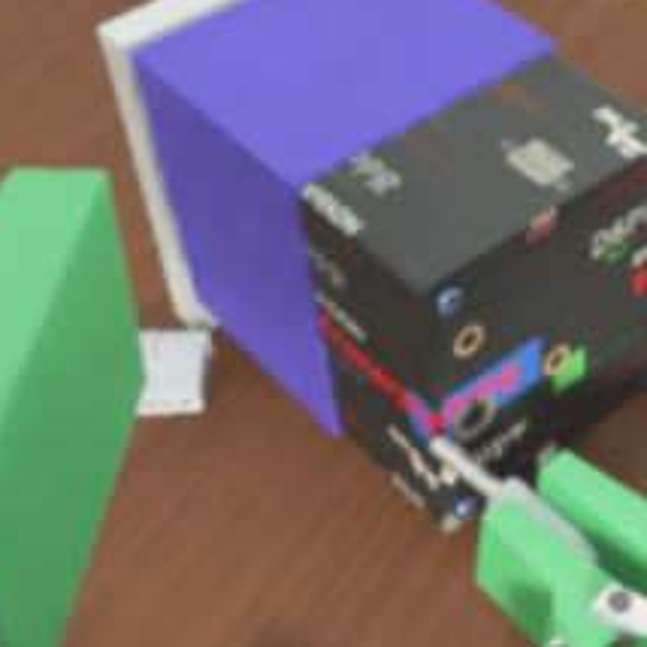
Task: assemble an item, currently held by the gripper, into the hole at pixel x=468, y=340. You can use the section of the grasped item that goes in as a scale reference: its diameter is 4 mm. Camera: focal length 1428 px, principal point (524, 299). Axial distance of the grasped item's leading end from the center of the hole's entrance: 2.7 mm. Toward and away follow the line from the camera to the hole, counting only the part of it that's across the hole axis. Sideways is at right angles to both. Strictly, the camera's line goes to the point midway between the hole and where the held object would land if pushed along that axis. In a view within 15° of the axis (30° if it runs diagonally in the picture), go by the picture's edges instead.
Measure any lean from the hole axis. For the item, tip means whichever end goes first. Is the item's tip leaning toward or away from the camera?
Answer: It's leaning toward the camera.
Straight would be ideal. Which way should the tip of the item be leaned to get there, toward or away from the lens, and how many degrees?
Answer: Away from the lens, 5.4°
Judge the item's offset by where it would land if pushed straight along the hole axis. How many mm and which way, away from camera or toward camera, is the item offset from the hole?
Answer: 10.7 mm away from the camera.
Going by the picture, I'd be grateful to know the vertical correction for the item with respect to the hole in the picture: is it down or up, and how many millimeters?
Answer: Up, 18.5 mm
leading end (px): (435, 441)
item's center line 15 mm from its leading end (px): (490, 487)
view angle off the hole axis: 57.2°
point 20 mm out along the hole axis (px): (539, 400)
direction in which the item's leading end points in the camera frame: [-0.72, -0.53, 0.45]
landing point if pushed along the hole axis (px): (427, 433)
